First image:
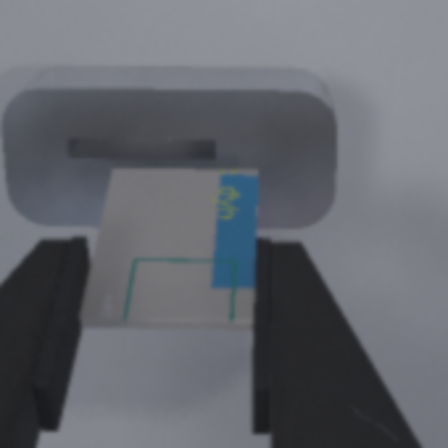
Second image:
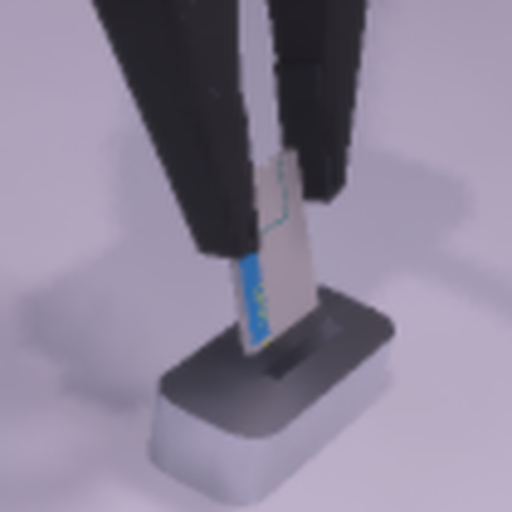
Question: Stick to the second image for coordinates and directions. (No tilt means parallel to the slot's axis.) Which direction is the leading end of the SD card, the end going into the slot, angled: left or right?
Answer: right

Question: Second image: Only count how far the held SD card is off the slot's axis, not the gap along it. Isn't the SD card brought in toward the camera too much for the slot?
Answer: Yes

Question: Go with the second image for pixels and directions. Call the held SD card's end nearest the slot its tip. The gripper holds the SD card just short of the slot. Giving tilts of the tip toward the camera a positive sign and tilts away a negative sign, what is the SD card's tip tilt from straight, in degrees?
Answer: +9°

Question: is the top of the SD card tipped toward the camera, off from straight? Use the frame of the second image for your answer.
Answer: no

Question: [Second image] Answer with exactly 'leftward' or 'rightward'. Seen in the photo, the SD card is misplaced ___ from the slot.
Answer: leftward

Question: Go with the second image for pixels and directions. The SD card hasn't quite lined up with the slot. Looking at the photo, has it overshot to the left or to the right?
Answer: It has overshot to the left.

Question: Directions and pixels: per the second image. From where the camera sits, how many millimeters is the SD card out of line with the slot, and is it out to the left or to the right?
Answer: 4.8 mm, to the left
